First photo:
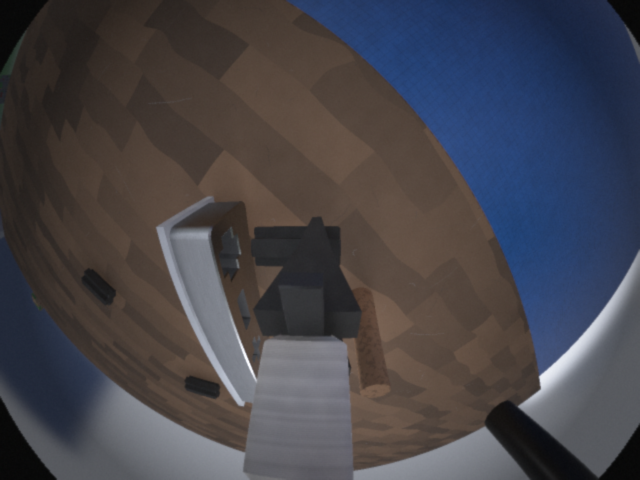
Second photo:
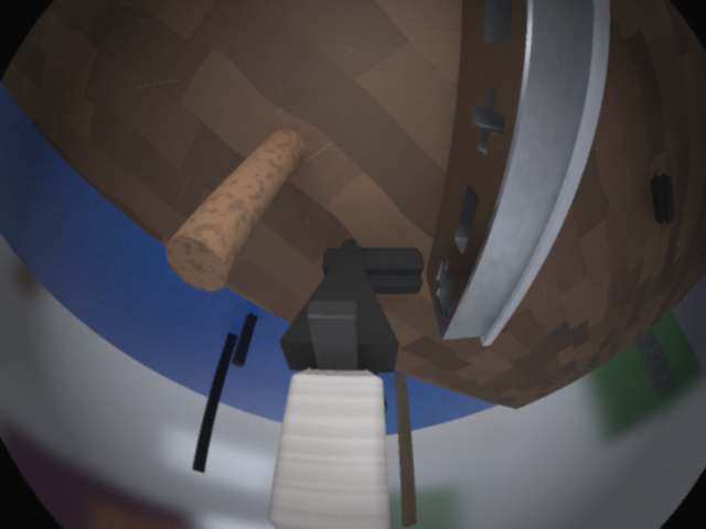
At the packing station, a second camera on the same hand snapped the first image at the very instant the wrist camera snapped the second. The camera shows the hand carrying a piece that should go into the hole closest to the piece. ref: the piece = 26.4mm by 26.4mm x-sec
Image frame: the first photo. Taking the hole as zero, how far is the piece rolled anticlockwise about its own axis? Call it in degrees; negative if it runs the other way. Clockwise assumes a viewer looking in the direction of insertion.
-19

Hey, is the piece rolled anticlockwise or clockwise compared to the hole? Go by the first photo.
Clockwise

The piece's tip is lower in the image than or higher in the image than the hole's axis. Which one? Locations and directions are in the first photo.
Higher

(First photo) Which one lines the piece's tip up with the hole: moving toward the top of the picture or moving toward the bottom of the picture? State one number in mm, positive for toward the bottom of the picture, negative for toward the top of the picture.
+6

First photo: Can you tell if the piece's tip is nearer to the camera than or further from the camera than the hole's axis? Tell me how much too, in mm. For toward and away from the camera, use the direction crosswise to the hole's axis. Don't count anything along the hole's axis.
14 mm further

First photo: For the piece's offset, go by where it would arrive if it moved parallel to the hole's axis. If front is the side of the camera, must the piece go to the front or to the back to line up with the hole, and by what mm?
To the front, 14 mm.

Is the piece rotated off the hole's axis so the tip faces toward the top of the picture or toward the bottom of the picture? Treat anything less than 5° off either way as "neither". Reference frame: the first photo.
neither

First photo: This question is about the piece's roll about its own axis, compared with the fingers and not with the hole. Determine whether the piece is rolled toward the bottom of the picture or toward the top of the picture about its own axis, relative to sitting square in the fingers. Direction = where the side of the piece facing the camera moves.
Up
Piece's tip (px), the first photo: [256, 245]
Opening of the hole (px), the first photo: [231, 254]
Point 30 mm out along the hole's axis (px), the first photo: [275, 255]
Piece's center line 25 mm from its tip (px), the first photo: [291, 245]
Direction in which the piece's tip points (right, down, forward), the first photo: [-1.00, 0.00, 0.00]
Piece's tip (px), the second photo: [419, 270]
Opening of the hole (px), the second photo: [444, 289]
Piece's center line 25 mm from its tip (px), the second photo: [378, 270]
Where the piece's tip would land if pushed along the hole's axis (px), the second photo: [439, 270]
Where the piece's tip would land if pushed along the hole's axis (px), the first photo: [239, 245]

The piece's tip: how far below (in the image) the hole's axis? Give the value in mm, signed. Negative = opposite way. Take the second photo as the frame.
-12
